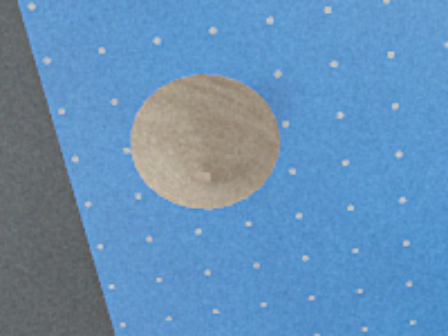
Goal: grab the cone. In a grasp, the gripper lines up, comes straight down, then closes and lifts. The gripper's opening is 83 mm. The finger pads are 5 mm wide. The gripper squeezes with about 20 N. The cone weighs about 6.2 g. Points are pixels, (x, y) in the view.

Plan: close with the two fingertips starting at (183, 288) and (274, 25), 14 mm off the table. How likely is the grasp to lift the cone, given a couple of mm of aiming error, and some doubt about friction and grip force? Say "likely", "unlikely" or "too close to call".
unlikely
